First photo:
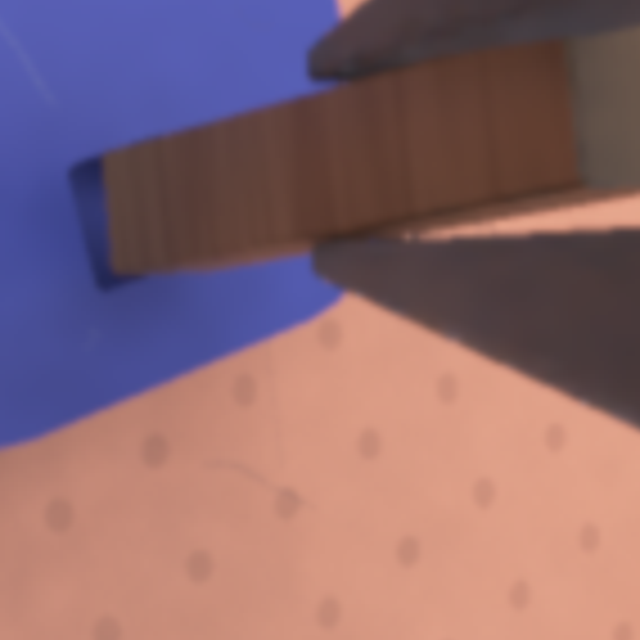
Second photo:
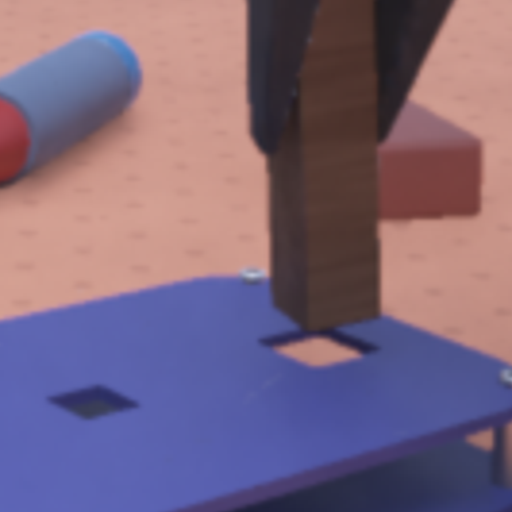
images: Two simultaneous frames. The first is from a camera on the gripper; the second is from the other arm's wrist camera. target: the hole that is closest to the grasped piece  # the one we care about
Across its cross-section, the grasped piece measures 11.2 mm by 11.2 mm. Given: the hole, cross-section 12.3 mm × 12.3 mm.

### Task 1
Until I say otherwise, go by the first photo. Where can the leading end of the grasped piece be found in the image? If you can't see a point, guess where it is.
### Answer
(155, 212)
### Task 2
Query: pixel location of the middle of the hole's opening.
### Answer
(132, 212)
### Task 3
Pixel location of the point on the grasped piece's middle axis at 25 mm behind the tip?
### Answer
(348, 168)
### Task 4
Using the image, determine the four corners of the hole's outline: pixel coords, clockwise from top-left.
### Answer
(64, 165), (166, 130), (197, 256), (98, 295)
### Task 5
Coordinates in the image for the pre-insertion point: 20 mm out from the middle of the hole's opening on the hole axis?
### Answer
(283, 202)
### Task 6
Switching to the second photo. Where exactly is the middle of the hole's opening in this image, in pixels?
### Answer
(318, 344)
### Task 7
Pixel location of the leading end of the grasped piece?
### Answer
(325, 312)
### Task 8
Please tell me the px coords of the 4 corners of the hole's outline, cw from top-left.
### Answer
(252, 340), (321, 323), (385, 349), (315, 367)
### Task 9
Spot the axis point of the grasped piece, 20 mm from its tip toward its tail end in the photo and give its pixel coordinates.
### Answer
(321, 166)
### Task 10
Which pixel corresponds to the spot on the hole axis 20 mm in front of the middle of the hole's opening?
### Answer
(325, 195)
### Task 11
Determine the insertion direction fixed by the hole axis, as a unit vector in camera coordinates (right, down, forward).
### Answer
[-0.04, 1.00, 0.09]
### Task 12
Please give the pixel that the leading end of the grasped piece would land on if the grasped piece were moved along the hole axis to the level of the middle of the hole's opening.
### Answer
(324, 347)
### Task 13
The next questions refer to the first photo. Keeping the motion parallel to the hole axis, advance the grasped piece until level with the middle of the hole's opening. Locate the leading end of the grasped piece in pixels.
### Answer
(122, 215)
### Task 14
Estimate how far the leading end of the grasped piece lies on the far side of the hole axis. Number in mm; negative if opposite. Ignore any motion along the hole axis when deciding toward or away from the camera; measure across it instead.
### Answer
-1
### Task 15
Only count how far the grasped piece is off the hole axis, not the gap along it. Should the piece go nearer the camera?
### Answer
No
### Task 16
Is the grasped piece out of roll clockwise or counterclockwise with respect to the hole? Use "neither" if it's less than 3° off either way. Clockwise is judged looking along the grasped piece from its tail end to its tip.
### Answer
Clockwise
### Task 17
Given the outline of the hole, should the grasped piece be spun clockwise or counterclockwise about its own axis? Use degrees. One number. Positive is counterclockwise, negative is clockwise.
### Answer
16
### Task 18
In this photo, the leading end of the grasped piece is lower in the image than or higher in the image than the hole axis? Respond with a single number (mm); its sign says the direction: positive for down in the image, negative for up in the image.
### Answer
0
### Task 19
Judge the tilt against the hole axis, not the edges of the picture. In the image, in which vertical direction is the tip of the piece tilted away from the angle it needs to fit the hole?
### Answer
Down
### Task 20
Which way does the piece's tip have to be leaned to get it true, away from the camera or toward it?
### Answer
Toward
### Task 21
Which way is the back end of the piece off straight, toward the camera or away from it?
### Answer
Toward the camera, by 2°.
